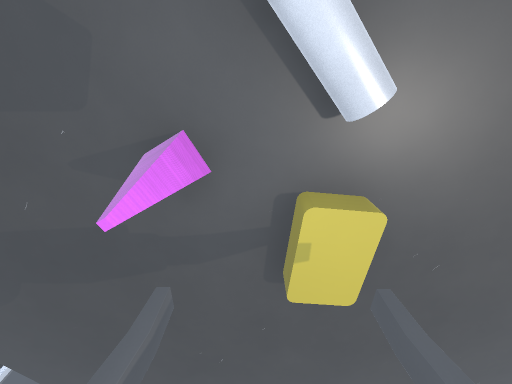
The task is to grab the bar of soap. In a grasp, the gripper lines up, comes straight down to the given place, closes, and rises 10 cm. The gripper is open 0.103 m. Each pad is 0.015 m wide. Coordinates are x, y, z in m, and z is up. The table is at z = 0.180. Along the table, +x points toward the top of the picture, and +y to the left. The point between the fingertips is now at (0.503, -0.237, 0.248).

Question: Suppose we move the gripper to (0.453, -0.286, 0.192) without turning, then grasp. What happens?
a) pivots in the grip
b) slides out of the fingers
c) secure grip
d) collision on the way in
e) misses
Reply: c

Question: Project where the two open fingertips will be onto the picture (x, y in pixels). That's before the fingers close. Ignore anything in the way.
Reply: (262, 283) and (384, 284)

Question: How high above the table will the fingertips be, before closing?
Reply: 0.012 m

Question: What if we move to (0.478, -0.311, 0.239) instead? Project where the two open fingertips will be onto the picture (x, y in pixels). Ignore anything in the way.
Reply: (308, 314) and (479, 316)

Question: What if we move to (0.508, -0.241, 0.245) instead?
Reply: (179, 284) and (379, 286)
